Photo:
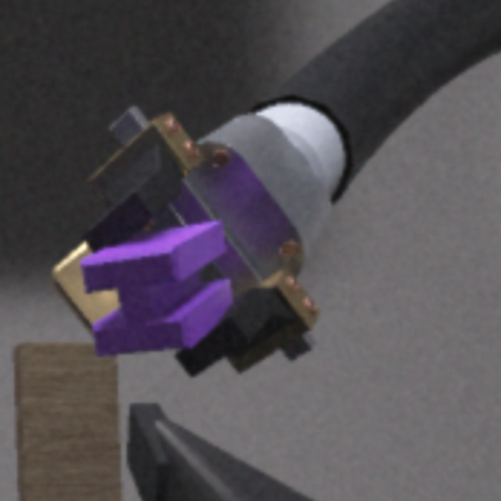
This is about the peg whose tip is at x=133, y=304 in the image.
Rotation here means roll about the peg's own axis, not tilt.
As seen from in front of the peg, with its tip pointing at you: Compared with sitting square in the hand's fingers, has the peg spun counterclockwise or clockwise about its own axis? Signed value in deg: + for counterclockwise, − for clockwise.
-28
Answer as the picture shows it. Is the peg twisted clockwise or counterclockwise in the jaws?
clockwise
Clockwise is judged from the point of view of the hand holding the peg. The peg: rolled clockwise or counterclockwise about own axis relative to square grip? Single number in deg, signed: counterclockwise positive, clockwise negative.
28
